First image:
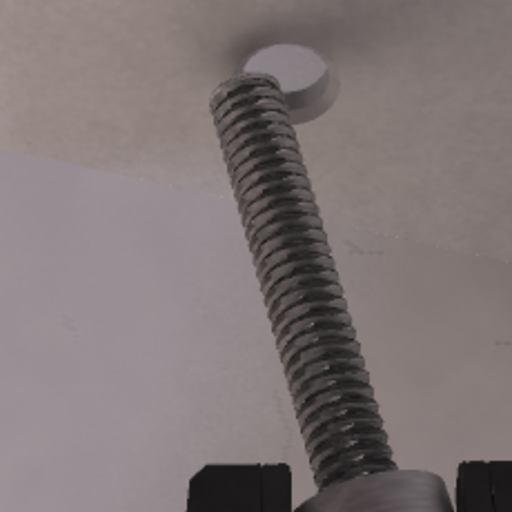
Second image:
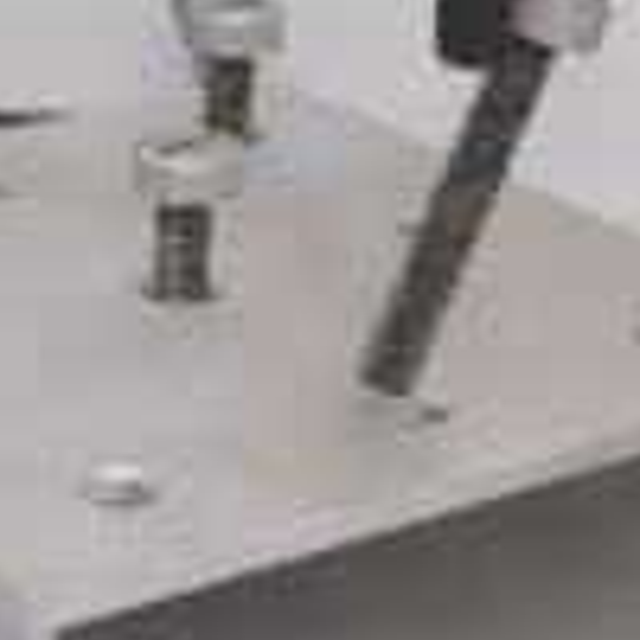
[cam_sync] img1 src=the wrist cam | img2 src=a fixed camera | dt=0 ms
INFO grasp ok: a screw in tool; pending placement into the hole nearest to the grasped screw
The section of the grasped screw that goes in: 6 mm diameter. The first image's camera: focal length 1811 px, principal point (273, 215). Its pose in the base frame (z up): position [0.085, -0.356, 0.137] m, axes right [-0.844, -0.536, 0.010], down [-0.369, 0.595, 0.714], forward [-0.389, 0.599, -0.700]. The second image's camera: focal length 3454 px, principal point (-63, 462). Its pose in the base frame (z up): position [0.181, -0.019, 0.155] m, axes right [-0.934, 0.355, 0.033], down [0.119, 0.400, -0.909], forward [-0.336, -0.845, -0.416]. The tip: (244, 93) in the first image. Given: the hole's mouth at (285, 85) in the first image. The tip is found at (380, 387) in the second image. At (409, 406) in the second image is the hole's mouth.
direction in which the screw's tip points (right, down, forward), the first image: [-0.24, -0.83, 0.51]
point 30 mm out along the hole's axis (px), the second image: (440, 97)
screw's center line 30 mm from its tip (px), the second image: (509, 89)
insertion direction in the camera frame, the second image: [-0.03, 0.91, 0.42]
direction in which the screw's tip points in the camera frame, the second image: [-0.34, 0.88, 0.34]
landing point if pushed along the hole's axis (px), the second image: (378, 412)
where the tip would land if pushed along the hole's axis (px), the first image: (244, 72)
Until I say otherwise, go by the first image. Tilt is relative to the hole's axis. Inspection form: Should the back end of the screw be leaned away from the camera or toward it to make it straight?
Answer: The back end should be leaned 13° toward the camera.
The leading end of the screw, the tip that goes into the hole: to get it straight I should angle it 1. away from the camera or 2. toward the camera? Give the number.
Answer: 1
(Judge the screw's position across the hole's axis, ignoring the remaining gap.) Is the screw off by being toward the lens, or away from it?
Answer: Toward the lens, 1.5 mm.
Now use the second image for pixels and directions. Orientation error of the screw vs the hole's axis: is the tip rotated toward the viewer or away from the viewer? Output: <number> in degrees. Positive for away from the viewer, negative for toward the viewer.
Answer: -6
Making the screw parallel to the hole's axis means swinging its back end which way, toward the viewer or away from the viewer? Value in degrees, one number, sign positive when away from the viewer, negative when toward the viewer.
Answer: -6
